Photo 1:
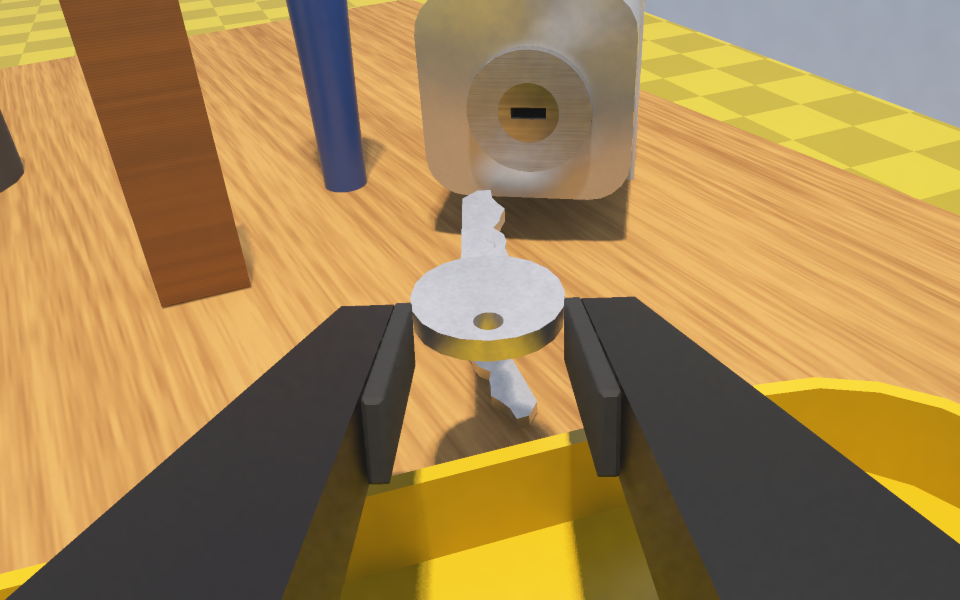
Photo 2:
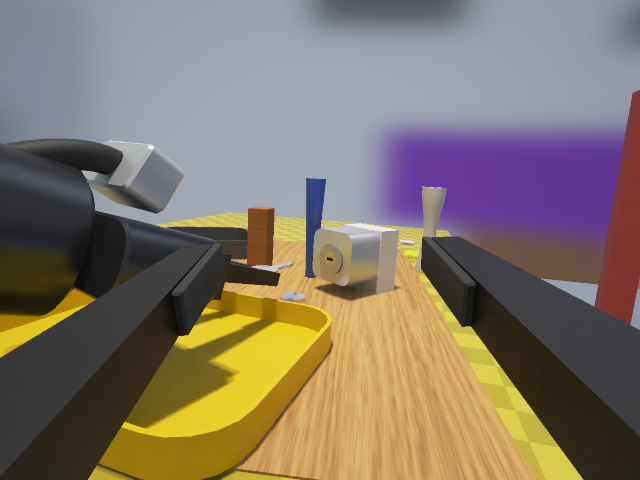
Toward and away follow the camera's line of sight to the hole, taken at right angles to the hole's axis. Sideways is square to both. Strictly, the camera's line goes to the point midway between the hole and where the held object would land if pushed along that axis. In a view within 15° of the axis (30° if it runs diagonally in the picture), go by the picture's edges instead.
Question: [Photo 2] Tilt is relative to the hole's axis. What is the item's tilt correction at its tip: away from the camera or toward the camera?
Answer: The tip needs 11° toward the camera.
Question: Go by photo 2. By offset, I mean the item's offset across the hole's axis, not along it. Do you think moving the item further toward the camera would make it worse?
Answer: No
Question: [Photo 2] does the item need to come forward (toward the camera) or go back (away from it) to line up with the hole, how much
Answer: forward, 1.8 mm
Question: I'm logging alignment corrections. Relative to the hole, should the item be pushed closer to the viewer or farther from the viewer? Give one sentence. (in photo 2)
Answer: It should be pushed closer to the viewer.
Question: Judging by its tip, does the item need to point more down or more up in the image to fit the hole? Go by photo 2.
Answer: down
